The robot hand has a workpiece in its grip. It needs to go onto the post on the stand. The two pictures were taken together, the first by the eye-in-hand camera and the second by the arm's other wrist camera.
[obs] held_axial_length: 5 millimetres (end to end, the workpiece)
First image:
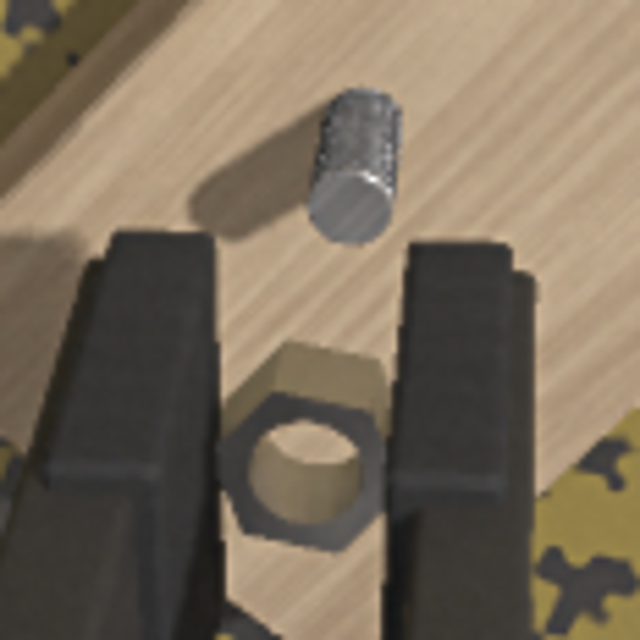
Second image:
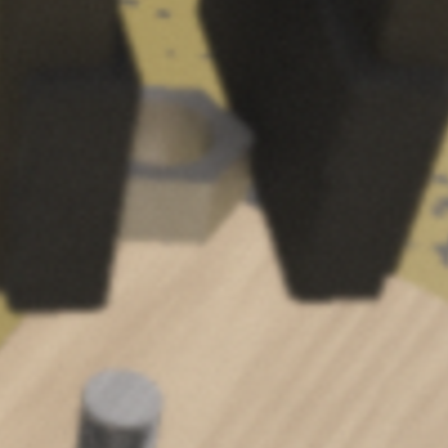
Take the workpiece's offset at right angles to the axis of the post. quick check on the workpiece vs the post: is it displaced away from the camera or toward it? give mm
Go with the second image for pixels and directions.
toward the camera, 0.9 mm

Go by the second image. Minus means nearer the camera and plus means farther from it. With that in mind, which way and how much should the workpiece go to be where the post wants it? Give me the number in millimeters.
+0.9 mm

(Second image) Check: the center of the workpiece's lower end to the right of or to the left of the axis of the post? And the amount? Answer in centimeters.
Right, 0.02 cm
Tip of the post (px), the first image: (349, 209)
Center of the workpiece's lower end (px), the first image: (317, 416)
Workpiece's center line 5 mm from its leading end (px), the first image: (306, 472)
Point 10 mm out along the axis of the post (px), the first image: (335, 300)
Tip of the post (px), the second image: (122, 396)
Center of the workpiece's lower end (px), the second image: (155, 195)
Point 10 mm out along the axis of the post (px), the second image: (137, 296)
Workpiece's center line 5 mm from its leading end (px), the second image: (161, 133)
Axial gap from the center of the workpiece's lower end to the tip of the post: 1.99 cm
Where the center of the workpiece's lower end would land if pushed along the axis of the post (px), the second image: (123, 405)
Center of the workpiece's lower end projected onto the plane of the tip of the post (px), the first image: (348, 220)

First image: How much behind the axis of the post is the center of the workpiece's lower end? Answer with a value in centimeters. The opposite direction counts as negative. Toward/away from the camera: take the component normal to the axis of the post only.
0.09

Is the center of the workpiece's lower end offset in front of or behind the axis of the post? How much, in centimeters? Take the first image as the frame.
Behind, 0.09 cm
